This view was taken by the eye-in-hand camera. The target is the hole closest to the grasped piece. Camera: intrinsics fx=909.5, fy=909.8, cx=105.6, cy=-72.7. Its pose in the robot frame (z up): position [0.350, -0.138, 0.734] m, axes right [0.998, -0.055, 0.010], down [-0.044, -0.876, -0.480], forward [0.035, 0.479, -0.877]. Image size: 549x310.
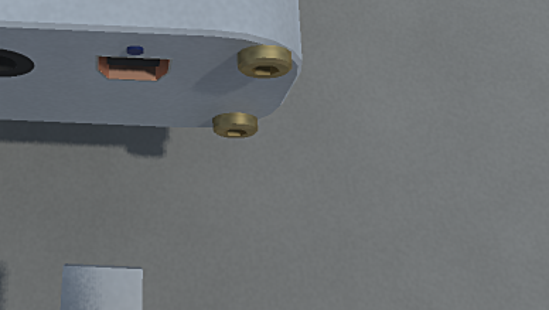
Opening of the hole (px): (133, 68)
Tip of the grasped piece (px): (102, 270)
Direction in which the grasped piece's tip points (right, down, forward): [0.04, -0.88, 0.47]
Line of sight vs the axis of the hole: 70°
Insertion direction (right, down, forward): [0.04, -0.88, 0.48]
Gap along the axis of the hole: 23.8 mm
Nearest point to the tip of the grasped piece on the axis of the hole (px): (127, 277)
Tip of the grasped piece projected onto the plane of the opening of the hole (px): (111, 53)
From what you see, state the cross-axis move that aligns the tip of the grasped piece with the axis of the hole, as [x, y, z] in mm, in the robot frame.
[2.7, -0.3, -4.8]
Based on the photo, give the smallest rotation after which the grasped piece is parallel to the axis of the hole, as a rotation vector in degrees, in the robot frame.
[0, 0, 0]
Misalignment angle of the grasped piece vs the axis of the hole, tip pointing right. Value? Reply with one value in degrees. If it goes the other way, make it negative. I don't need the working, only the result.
0
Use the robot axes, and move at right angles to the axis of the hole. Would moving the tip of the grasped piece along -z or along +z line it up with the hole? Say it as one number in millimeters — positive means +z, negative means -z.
-4.8
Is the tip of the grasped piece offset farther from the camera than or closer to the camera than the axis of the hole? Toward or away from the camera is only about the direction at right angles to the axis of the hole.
Closer
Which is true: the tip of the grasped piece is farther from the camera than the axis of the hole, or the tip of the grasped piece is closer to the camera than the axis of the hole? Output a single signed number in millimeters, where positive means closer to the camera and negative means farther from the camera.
4.9
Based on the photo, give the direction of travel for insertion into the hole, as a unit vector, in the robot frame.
[0.10, 1.00, 0.00]
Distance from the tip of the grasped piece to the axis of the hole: 5.5 mm
